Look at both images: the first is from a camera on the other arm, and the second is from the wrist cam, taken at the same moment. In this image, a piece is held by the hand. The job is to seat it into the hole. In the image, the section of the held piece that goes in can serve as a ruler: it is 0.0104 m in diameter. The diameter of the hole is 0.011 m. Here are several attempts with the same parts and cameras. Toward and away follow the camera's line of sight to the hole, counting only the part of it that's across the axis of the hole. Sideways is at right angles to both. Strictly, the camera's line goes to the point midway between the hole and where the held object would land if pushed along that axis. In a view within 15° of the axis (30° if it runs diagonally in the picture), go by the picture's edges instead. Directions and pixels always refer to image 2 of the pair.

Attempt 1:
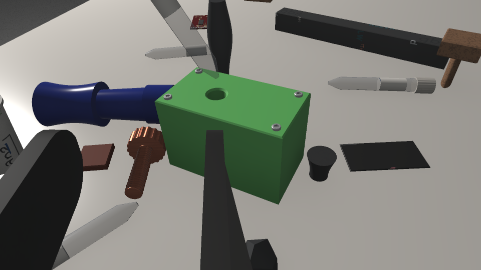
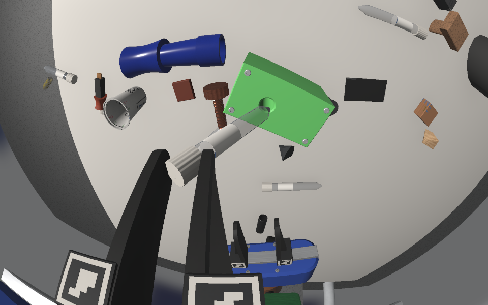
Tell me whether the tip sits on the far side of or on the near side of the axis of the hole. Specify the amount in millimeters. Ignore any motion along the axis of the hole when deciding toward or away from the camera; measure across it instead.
near side, 1.6 mm
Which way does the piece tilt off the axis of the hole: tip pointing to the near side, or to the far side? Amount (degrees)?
far side, 4 degrees
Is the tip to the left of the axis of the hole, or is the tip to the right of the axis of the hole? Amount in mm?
right, 1.0 mm
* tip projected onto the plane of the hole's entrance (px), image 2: (268, 103)
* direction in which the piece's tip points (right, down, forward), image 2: [0.57, -0.48, 0.66]

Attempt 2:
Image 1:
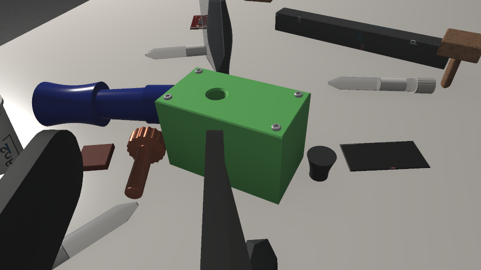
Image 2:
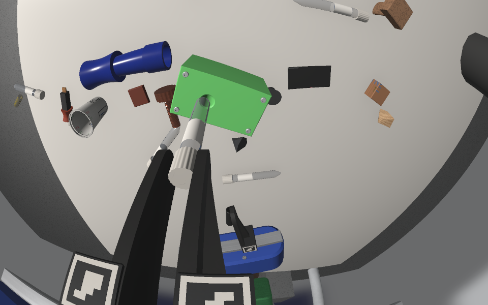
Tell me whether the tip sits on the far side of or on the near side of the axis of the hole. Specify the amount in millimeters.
near side, 6.8 mm
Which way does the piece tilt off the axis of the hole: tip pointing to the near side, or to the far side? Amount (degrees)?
0 degrees
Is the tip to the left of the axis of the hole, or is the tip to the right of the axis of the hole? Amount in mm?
left, 2.7 mm
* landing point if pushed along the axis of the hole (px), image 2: (206, 93)
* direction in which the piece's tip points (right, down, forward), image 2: [-0.06, -0.62, 0.78]

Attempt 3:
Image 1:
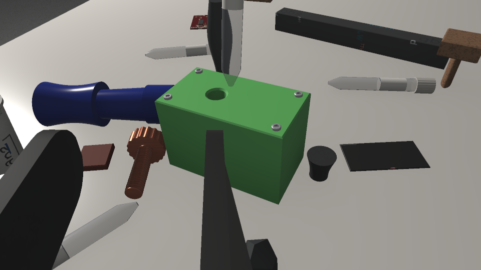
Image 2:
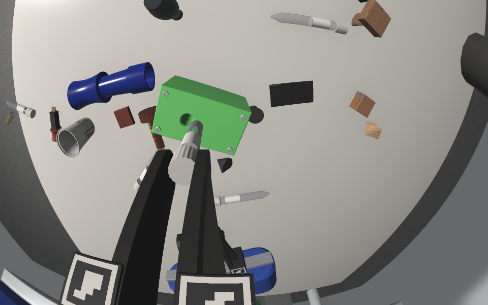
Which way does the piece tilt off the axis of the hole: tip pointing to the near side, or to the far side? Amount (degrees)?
far side, 10 degrees
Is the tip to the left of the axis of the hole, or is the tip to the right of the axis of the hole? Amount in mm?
right, 8.2 mm
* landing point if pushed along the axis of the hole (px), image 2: (197, 121)
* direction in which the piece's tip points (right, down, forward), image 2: [-0.16, -0.37, 0.92]
